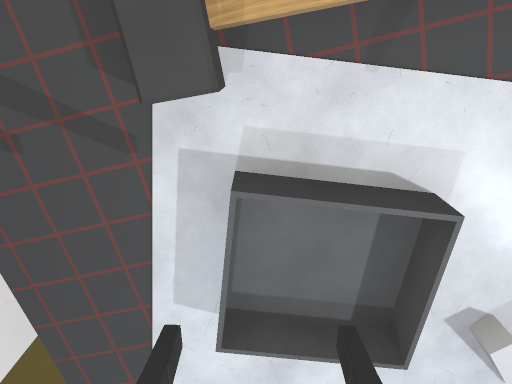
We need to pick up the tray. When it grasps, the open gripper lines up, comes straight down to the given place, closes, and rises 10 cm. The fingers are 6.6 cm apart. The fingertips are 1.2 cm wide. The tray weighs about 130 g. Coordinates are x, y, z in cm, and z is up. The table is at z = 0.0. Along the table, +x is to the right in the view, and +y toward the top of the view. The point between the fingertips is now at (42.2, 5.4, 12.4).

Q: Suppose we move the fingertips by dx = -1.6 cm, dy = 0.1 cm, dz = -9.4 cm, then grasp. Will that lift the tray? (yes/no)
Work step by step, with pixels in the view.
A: Open fingertips: (186, 230) and (283, 230)
Their height above the table: 3.0 cm
Way in: clear.
The fingers overlap it by 1.0 cm from their tips.
Width at the pads: 0.4 cm
Once gripped, the pads press on it head-on.
Weight: about 130 g
Center of mass: (322, 268), 8.1 cm horizontally from the middle of where it's gripped
The pads can hold that.
Answer: yes

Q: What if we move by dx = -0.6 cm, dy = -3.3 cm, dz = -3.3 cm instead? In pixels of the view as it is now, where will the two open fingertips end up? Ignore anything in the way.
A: (188, 336) and (307, 336)

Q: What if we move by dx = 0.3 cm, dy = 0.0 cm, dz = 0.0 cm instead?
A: (188, 335) and (343, 336)

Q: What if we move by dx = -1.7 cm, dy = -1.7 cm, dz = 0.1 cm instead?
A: (146, 366) and (296, 367)

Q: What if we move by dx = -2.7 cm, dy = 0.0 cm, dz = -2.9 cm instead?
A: (140, 292) and (270, 292)

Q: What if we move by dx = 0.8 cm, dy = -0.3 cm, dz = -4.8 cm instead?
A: (214, 275) and (332, 275)

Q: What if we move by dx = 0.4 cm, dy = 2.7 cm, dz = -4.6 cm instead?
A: (203, 228) and (329, 228)

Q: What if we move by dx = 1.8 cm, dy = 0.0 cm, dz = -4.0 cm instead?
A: (230, 278) and (354, 279)

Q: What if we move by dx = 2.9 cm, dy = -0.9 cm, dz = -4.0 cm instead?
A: (251, 293) and (373, 294)
